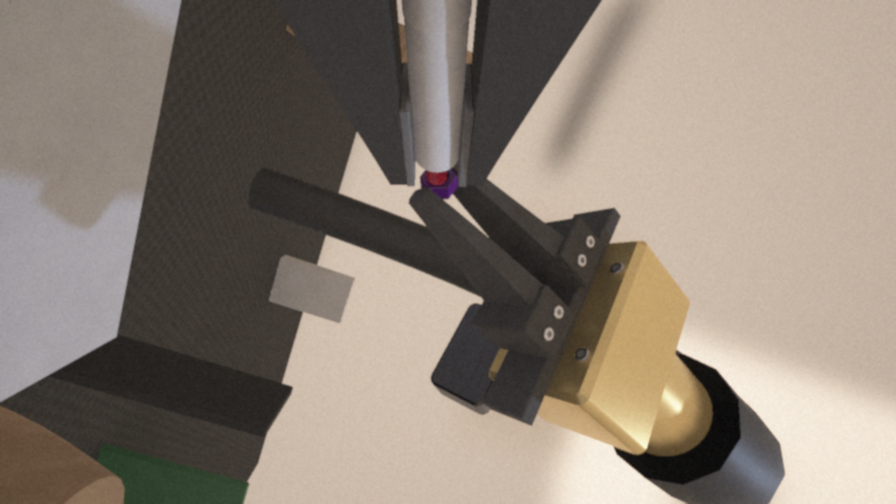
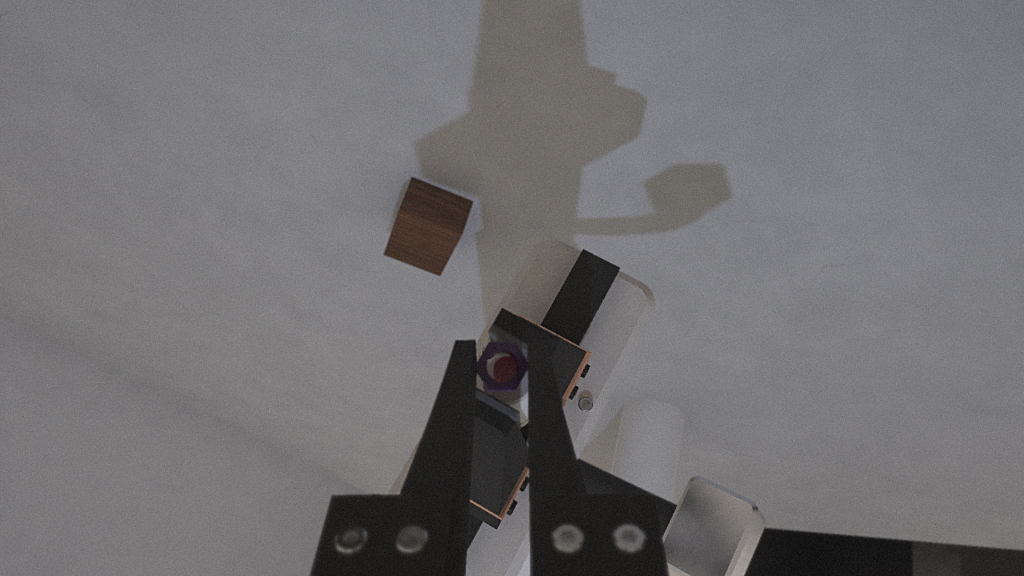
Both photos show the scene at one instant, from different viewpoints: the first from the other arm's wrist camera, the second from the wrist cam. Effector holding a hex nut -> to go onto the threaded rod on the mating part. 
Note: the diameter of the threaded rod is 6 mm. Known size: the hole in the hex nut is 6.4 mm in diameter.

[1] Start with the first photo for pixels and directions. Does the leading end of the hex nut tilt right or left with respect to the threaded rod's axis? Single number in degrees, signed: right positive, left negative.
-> -3
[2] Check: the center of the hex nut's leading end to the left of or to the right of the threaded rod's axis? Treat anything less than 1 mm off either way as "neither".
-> neither
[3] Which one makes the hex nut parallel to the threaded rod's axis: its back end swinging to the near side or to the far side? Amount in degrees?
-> 8° to the far side
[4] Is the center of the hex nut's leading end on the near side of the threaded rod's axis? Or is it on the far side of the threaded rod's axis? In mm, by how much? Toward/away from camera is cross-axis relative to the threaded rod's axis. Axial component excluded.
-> 1.1 mm to the far side
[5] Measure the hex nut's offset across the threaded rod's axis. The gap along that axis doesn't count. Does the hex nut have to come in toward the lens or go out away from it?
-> in
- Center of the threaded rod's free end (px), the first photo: (436, 177)
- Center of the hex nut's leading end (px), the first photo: (438, 175)
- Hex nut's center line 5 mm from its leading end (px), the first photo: (439, 187)
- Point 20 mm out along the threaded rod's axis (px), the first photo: (436, 212)
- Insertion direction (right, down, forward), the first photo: [0.03, -0.43, -0.90]
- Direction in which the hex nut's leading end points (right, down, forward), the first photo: [-0.02, -0.55, -0.83]
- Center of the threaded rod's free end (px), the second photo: (506, 369)
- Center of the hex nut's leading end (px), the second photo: (500, 368)
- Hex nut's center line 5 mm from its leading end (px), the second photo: (502, 365)
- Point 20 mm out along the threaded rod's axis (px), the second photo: (503, 348)
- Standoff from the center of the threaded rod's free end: 0.9 mm
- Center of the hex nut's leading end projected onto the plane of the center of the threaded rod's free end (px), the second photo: (501, 368)
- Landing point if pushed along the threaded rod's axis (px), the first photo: (438, 173)
